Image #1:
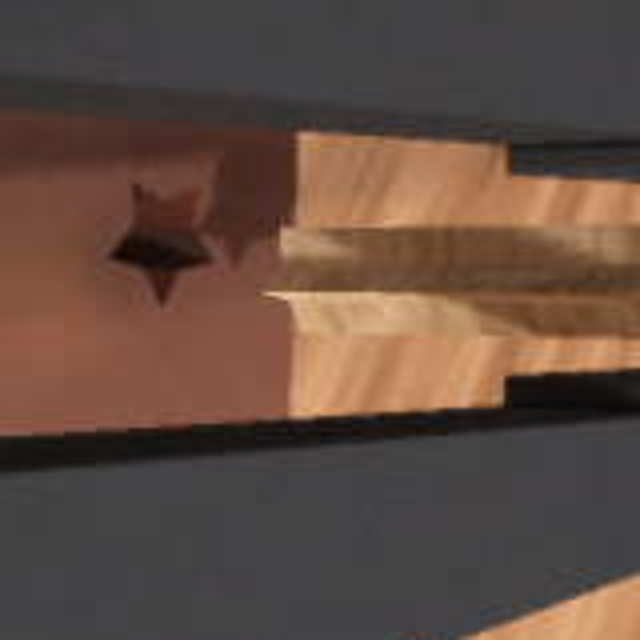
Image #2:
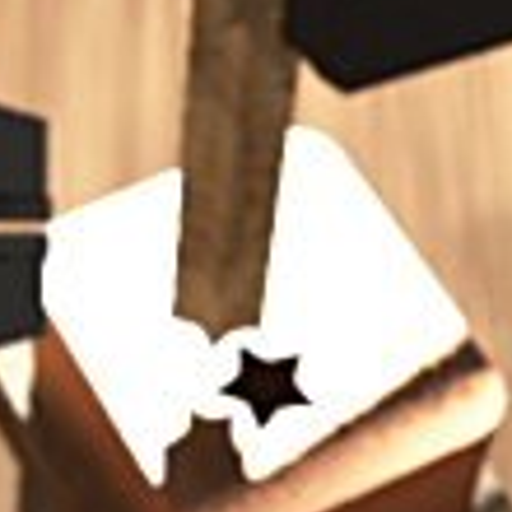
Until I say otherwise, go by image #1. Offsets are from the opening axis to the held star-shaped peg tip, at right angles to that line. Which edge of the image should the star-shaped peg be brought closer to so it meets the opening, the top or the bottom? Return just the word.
top
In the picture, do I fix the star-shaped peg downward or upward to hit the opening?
Fix it upward in the picture.
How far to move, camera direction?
5.0 mm toward the camera.
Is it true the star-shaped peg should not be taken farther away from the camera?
Yes
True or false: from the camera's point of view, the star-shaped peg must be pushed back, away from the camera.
False
